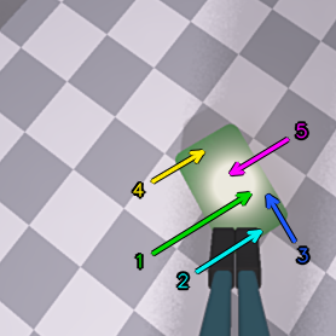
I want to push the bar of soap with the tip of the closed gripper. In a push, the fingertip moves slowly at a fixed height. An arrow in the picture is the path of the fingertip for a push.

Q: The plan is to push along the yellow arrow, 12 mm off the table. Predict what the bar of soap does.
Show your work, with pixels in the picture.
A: The push goes from (153, 181) to (202, 152).
In the picture, it goes mostly right.
The center of mass is at (230, 186).
The push's line passes above the center of mass.
Pushing right, above the center of mass, turns it clockwise.
Answer: It slides, and turns clockwise by about 25° (seen from above).
